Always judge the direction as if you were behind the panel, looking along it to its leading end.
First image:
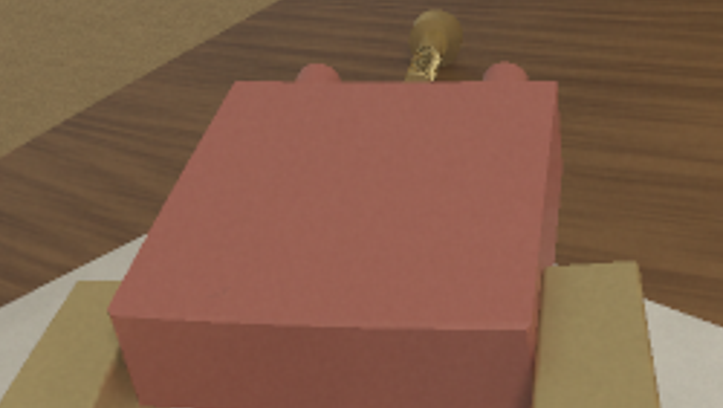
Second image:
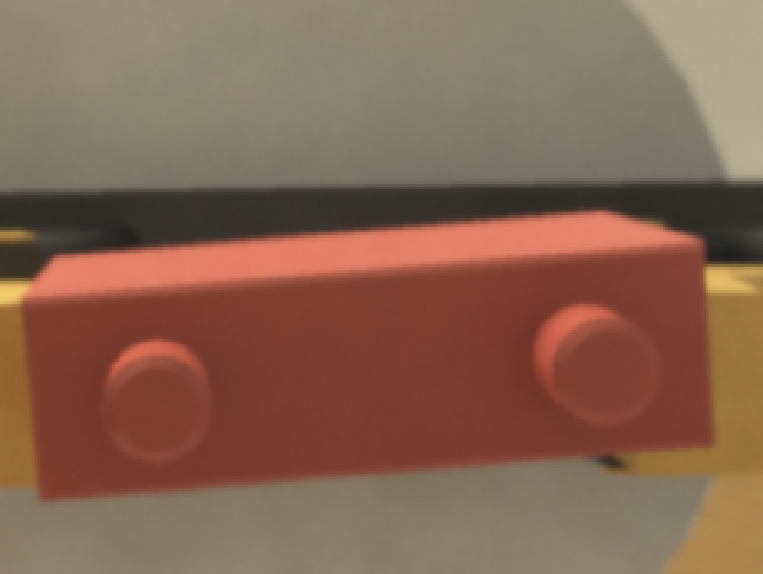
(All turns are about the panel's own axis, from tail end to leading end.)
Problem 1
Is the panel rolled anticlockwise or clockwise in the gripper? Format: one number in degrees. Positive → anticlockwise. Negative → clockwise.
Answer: -4

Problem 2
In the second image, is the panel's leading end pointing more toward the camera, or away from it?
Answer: Toward

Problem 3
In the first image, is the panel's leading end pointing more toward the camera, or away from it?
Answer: Away
